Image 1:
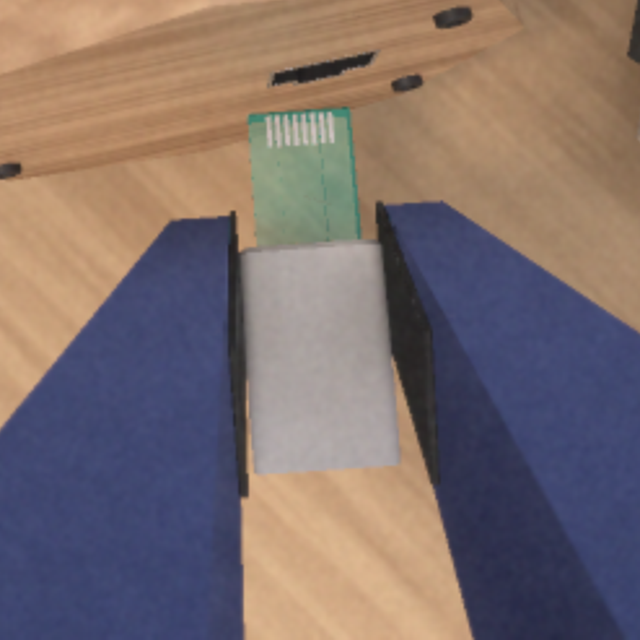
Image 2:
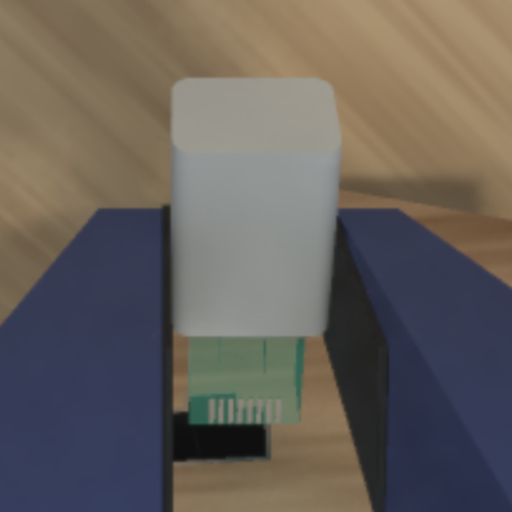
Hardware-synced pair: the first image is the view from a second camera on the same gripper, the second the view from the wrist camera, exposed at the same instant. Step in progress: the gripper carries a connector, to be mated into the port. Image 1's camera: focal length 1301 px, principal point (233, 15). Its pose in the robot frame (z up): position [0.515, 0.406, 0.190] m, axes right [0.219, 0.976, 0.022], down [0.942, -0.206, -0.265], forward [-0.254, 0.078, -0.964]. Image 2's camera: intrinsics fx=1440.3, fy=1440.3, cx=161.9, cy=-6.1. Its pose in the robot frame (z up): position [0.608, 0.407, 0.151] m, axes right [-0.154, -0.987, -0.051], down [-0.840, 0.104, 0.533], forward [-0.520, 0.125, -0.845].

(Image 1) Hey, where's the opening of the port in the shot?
(322, 68)
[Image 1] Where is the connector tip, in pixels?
(297, 115)
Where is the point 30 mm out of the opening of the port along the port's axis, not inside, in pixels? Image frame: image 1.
(386, 328)
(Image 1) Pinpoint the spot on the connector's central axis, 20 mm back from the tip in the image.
(312, 292)
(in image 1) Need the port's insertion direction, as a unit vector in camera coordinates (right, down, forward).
[-0.22, -0.94, 0.25]
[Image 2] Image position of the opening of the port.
(211, 434)
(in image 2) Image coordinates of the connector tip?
(242, 401)
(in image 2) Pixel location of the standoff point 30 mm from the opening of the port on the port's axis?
(169, 227)
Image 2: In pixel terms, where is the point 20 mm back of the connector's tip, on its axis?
(248, 261)
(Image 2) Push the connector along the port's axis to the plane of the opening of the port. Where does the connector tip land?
(248, 431)
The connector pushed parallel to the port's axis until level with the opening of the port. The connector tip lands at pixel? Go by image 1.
(288, 76)
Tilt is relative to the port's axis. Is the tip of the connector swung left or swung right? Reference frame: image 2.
It's swung left.
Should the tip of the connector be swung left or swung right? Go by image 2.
It should be swung right.
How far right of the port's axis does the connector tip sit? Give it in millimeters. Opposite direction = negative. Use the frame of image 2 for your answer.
4.0
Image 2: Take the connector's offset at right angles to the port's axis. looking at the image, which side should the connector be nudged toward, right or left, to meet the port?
left
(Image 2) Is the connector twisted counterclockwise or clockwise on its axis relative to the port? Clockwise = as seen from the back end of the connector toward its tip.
Counterclockwise
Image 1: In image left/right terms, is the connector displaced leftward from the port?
Yes
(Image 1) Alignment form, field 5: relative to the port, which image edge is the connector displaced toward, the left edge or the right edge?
Left edge
